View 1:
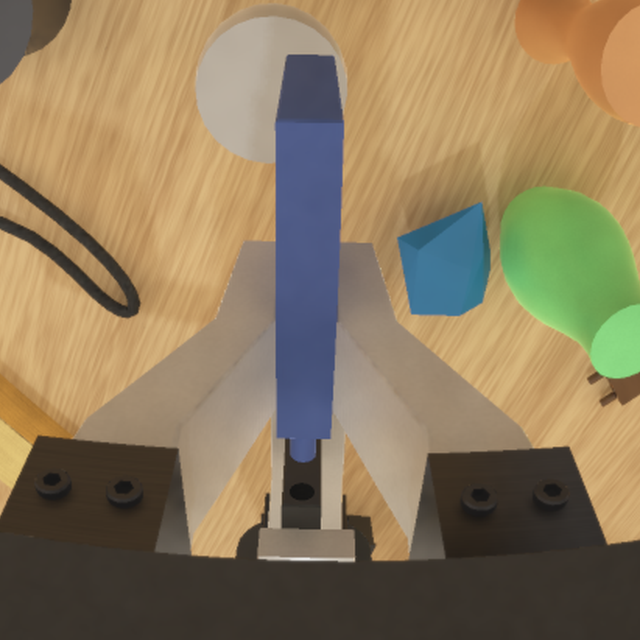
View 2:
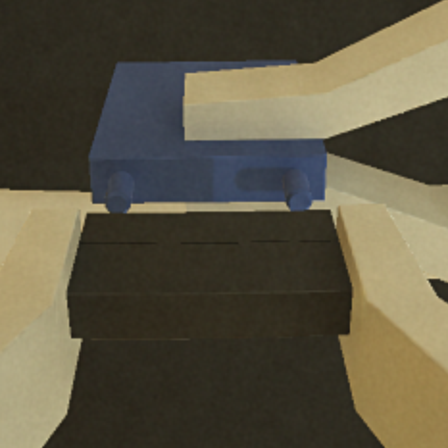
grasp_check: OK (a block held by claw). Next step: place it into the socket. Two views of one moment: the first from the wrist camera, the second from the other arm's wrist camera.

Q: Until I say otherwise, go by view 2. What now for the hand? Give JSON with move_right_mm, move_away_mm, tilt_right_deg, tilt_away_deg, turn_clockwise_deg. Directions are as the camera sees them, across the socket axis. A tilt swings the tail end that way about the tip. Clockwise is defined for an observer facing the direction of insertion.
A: {"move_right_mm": 0.0, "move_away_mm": 0.0, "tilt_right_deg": 0, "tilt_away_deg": 0, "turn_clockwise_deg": 0}
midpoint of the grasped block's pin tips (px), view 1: (304, 403)
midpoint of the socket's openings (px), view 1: (303, 438)
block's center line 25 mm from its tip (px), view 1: (306, 300)
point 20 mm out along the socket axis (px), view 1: (305, 365)
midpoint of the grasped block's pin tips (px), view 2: (208, 203)
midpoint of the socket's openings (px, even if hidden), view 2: (208, 231)
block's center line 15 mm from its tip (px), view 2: (207, 167)
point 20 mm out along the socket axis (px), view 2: (208, 179)
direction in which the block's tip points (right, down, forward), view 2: [0.01, 0.36, -0.93]
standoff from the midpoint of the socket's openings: 10.0 mm
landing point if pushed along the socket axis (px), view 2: (208, 231)
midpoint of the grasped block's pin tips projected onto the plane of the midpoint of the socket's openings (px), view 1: (303, 438)
